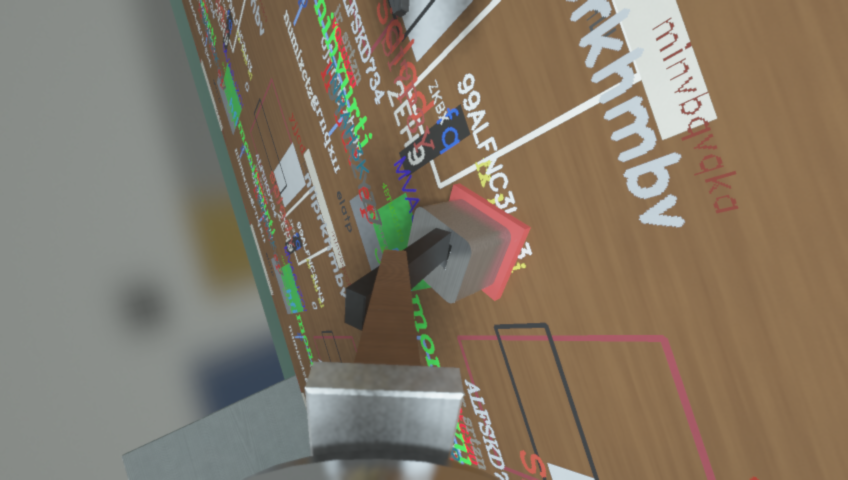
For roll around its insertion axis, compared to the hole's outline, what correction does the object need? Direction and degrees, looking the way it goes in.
Clockwise 9°
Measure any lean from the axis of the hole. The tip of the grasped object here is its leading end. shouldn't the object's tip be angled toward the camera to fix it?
yes
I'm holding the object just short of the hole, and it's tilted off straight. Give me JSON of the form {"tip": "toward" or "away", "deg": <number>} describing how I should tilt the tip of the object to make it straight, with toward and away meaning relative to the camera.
{"tip": "toward", "deg": 19}
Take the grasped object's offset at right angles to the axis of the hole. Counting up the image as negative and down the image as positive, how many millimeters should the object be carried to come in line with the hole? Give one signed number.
+6 mm
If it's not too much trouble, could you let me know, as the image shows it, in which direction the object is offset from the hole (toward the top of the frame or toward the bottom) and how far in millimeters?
Toward the top of the frame, 6 mm
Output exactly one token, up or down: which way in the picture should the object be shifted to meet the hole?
down
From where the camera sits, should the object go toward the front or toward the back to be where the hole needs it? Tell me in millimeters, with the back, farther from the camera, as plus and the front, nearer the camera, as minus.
+6 mm
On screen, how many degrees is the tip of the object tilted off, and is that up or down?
11°, up
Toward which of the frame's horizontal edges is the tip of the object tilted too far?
Toward the top edge
